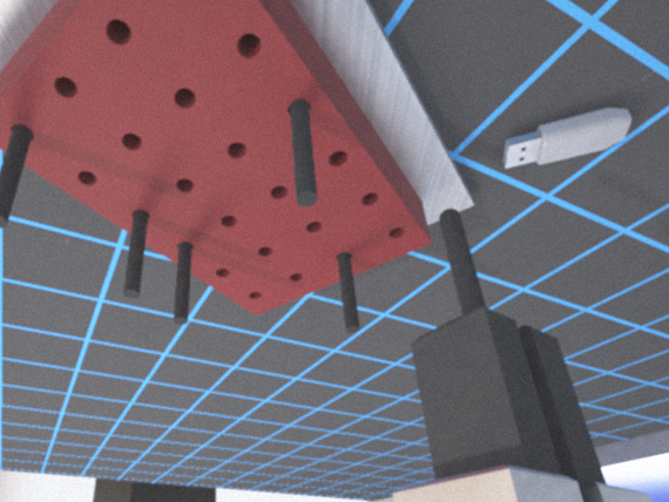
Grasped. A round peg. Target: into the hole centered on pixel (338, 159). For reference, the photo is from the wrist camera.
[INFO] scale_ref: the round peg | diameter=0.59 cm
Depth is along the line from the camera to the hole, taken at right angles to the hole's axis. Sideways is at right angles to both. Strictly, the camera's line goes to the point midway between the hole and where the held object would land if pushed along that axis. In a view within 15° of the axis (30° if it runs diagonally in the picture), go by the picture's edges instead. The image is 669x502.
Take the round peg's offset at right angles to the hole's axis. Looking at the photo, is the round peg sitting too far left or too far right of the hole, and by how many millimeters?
Too far right, 29.1 mm
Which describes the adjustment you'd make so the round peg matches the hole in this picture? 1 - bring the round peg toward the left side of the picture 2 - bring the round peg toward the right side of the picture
1
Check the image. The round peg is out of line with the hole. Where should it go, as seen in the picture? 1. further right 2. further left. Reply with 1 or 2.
2
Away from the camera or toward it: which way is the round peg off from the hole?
toward
